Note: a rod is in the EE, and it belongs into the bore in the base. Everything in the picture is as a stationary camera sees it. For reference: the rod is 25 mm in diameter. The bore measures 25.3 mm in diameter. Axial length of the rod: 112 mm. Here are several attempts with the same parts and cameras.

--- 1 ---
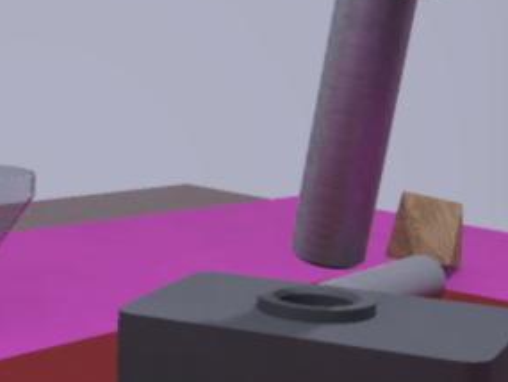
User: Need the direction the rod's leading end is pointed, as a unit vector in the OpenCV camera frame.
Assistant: [-0.11, 0.93, 0.35]

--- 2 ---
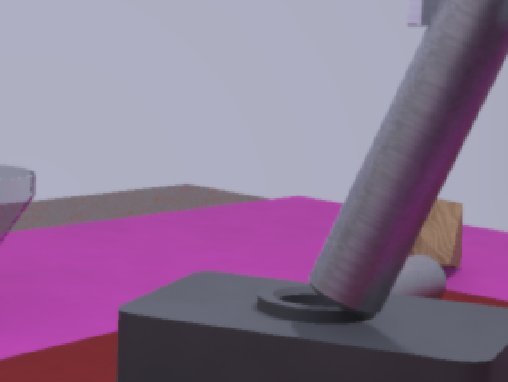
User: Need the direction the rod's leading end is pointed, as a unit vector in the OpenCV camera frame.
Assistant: [-0.36, 0.89, 0.30]

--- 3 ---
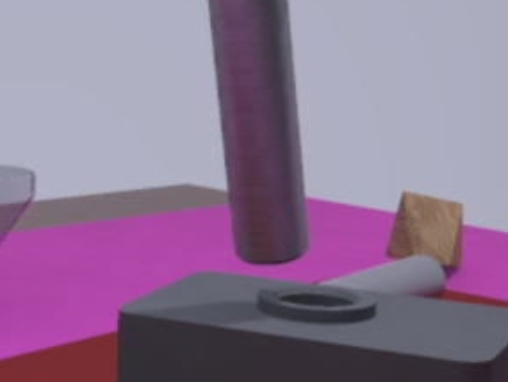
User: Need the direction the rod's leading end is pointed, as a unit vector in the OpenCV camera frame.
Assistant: [0.14, 0.94, 0.30]

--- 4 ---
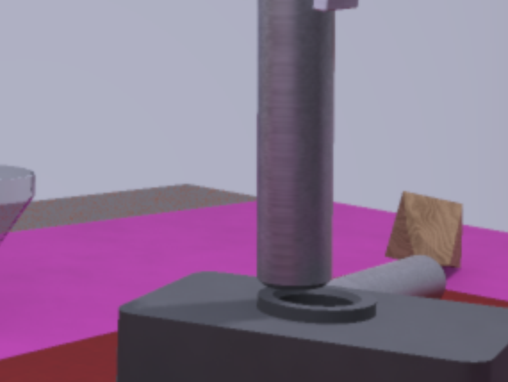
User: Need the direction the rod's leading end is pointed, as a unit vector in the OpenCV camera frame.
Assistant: [0.03, 0.98, 0.18]

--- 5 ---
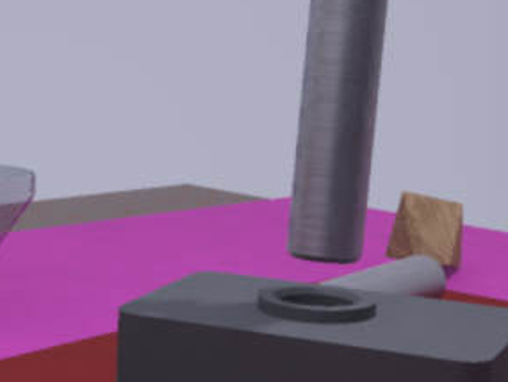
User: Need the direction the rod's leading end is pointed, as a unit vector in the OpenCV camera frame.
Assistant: [-0.07, 0.99, 0.11]

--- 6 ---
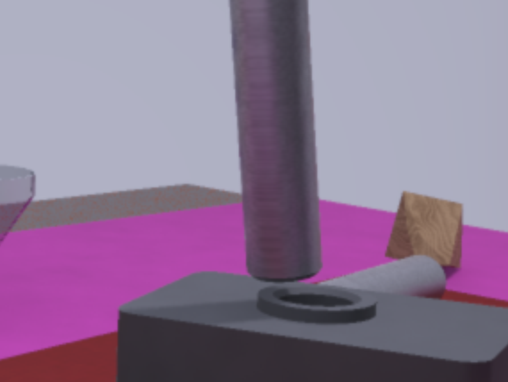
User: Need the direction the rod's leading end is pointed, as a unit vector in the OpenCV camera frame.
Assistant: [0.10, 0.97, 0.21]

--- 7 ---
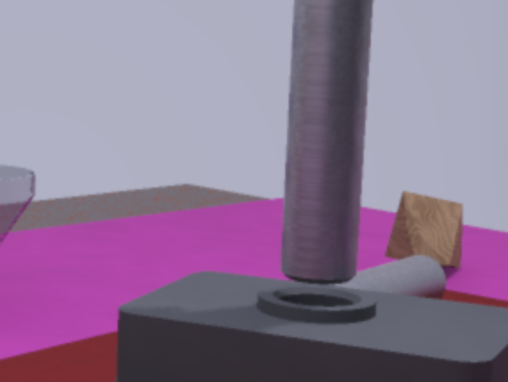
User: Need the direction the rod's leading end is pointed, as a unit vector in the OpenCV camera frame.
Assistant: [-0.02, 0.98, 0.18]

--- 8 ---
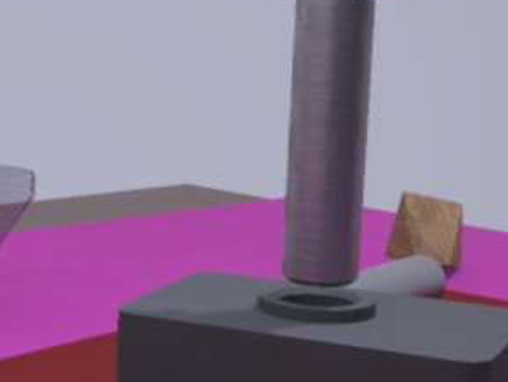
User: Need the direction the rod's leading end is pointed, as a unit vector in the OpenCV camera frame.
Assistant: [-0.02, 0.98, 0.18]
